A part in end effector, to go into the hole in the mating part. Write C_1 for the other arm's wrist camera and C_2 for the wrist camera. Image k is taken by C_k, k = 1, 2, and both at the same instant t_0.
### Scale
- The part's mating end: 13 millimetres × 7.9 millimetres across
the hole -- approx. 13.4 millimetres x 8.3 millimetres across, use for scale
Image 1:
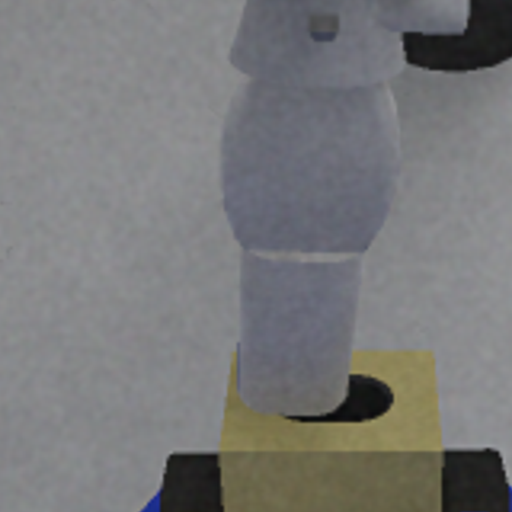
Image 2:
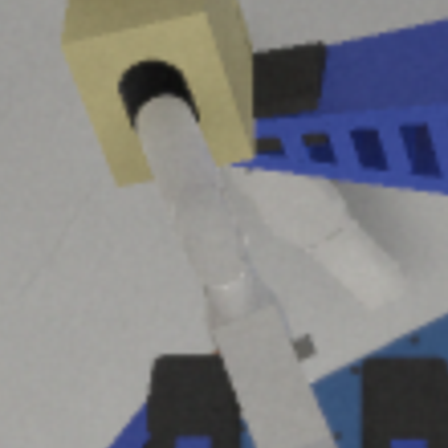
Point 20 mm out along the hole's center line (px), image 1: (328, 250)

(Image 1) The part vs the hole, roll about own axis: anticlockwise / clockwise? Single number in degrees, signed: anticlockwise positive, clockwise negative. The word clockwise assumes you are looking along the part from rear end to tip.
3

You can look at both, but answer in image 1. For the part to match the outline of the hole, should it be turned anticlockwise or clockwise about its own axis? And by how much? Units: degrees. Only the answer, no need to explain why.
3° clockwise
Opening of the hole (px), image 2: (159, 103)

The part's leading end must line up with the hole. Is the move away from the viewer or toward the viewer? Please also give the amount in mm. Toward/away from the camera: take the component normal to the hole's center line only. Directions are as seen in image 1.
0.0 mm
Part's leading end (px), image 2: (170, 135)
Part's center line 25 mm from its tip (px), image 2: (207, 227)

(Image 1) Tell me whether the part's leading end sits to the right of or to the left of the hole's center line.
Left

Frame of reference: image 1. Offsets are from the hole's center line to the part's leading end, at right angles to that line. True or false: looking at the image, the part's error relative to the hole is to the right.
False
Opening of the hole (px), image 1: (331, 397)
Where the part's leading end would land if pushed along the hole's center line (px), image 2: (170, 129)

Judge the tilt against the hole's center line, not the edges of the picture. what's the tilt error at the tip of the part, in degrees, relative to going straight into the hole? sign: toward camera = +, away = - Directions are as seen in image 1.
-15°

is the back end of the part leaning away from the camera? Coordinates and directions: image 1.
no
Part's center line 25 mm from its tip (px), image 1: (303, 237)

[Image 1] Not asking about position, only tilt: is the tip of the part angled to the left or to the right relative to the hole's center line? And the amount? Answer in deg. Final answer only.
5° left

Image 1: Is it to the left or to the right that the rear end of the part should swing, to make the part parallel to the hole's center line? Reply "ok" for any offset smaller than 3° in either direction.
Left
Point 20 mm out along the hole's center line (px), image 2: (152, 196)
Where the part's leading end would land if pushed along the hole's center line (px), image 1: (292, 399)
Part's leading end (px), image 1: (291, 389)
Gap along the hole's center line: 1.3 mm
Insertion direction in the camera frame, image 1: [0.04, 0.85, 0.52]

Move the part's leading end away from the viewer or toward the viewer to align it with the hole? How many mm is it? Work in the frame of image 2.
4.3 mm toward
